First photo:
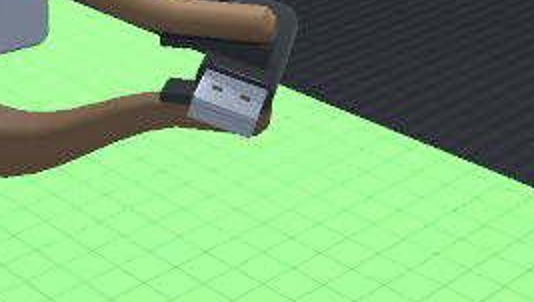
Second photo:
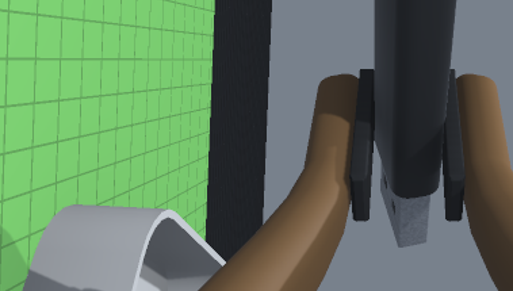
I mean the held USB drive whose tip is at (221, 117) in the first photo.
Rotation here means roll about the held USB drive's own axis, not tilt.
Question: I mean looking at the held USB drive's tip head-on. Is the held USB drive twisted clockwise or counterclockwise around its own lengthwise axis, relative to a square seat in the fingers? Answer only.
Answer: clockwise
